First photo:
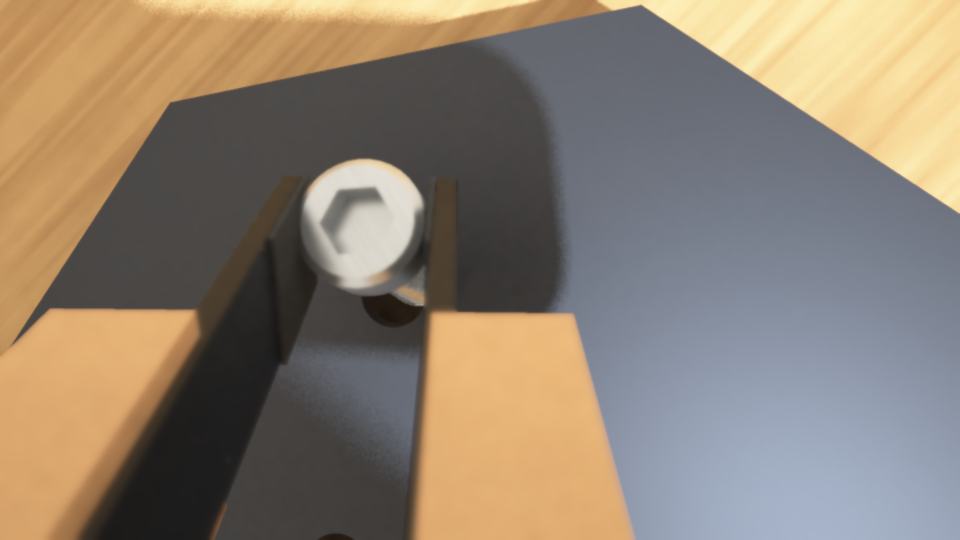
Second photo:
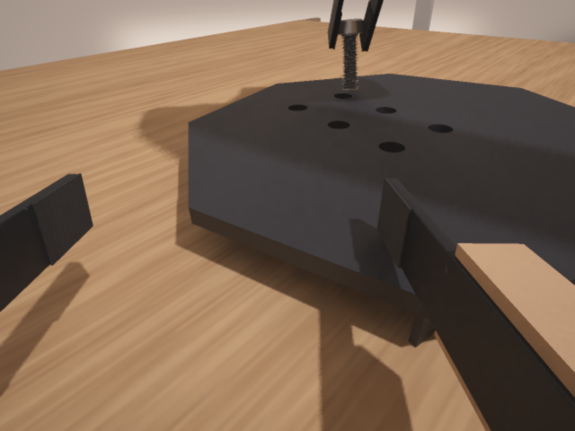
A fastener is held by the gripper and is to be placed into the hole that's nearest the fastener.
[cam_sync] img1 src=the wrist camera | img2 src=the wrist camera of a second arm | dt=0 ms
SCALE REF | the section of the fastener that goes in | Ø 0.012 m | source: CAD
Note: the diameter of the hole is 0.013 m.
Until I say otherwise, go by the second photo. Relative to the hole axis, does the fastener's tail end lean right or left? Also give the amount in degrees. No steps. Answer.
Left, 5°

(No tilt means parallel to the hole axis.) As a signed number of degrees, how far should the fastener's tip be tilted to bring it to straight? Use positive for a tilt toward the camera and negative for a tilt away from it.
-11°

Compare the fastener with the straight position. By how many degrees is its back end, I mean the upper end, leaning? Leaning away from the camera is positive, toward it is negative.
+11°

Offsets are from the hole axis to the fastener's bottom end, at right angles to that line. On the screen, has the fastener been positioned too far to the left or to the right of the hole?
It has been positioned too far to the right.

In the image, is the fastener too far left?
No

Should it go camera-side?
Yes.

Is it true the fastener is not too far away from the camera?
No
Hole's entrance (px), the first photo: (393,294)
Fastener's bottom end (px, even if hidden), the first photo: (420,276)
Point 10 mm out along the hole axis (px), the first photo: (383,297)
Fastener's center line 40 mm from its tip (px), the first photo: (363,226)
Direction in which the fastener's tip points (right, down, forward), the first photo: [0.13, 0.20, 0.97]
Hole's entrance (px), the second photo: (342,95)
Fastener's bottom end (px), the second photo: (350,89)
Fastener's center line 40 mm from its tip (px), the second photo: (349,25)
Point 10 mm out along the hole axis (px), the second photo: (343,81)
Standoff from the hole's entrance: 3 mm
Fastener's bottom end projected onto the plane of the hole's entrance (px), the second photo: (350,93)
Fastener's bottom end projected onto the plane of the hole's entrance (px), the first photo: (422,275)
